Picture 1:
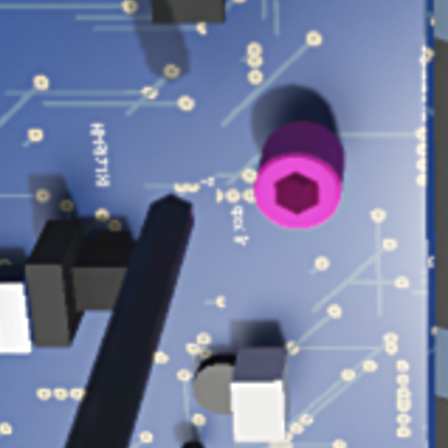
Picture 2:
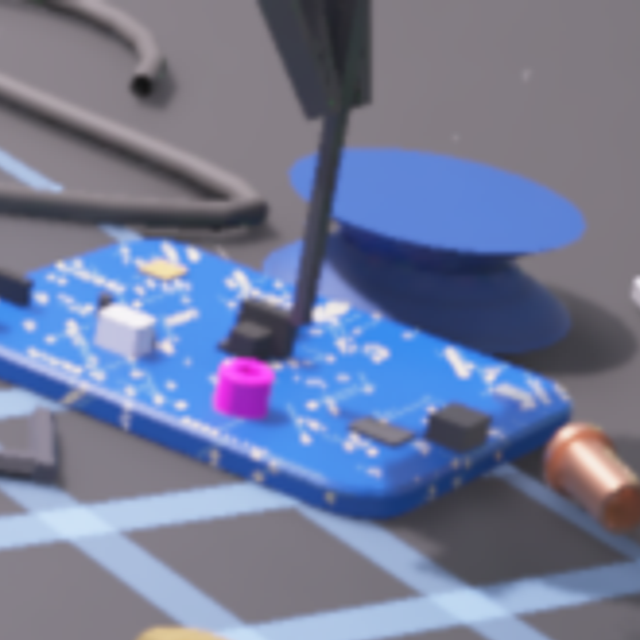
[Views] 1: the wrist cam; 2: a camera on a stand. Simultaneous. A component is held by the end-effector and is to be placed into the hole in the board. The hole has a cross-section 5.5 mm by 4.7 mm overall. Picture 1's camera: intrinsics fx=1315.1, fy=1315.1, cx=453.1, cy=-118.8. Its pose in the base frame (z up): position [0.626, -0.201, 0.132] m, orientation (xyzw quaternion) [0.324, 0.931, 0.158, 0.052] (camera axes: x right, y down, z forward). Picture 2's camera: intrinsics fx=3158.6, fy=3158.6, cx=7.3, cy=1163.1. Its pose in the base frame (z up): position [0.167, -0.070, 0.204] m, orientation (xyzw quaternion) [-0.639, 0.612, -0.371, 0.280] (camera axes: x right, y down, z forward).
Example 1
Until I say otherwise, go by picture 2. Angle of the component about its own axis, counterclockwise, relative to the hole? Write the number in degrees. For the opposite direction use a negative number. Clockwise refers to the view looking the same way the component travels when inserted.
0

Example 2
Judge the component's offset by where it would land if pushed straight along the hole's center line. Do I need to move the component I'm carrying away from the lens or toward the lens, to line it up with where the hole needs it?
I need to move it toward the lens.

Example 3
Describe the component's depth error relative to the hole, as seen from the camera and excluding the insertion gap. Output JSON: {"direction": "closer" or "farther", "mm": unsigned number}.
{"direction": "farther", "mm": 9.1}

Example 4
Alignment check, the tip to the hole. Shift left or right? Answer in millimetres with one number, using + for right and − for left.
-7.4

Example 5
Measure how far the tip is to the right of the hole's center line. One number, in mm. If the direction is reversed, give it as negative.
7.4

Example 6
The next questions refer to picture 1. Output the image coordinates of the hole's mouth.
x=296, y=193

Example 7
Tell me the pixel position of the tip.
x=172, y=211

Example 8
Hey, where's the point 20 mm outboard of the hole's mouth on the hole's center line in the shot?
x=272, y=315

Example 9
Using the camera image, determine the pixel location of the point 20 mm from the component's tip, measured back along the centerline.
x=129, y=347

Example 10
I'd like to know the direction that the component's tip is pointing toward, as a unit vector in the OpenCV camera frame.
[-0.01, -0.34, 0.94]

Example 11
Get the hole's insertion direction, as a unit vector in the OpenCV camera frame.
[0.00, -0.33, 0.94]

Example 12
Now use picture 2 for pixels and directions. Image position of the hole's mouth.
x=247, y=370

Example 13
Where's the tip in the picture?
x=300, y=323

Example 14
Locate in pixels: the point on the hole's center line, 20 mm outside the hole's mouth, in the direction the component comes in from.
x=268, y=256

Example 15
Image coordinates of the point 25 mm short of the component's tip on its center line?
x=325, y=179

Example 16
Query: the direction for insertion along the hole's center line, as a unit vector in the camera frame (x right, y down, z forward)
[-0.13, 0.81, 0.57]

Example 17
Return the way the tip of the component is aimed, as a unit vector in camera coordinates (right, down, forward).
[-0.11, 0.82, 0.57]

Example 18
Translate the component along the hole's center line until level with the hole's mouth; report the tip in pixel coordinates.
x=293, y=360

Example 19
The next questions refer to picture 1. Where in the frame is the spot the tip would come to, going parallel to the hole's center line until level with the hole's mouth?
x=185, y=176
